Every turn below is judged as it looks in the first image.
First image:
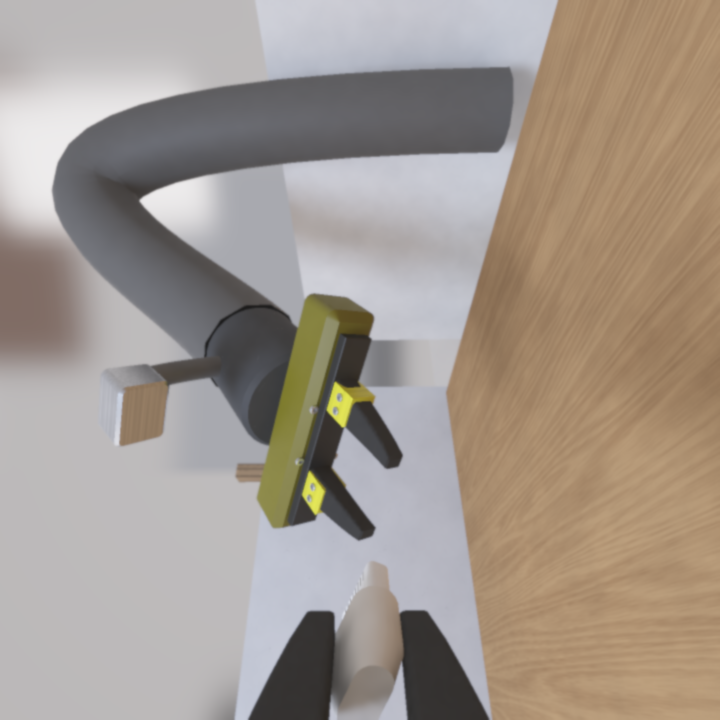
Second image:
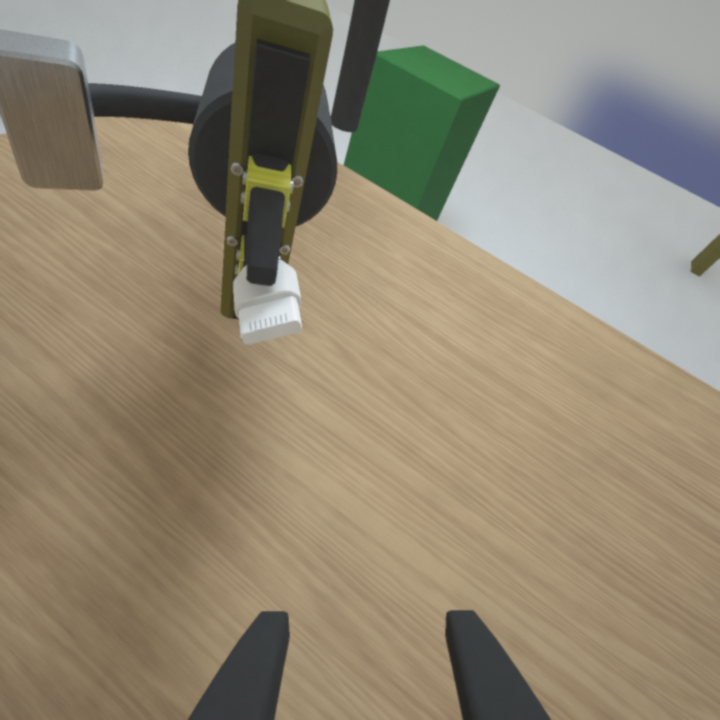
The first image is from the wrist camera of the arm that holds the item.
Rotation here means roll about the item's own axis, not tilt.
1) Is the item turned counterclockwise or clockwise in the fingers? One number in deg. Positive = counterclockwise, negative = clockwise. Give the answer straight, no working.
-24

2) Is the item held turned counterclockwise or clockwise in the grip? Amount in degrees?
24° clockwise
